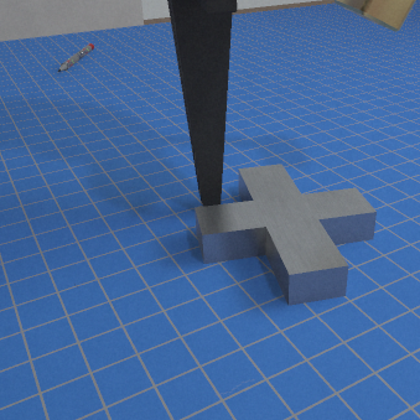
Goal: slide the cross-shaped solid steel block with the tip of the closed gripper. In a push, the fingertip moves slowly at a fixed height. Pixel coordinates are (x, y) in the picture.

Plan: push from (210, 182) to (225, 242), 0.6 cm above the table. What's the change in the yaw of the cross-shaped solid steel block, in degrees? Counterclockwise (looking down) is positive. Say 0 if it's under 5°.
28
